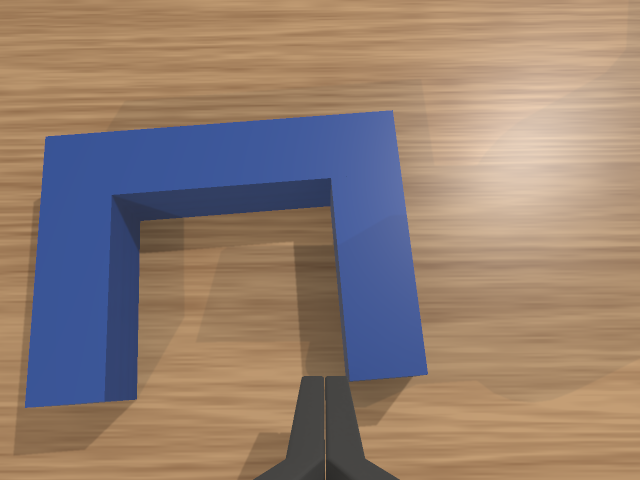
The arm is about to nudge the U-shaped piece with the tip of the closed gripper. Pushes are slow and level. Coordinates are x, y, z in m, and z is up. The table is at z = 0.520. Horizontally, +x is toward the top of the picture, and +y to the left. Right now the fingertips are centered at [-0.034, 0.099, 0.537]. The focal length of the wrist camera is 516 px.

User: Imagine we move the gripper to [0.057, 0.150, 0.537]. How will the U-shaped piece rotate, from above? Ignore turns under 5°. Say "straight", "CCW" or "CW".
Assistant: straight

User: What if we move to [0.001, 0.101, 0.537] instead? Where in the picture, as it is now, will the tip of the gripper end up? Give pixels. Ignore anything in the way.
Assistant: [313, 268]

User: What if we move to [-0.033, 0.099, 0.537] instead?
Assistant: [324, 410]
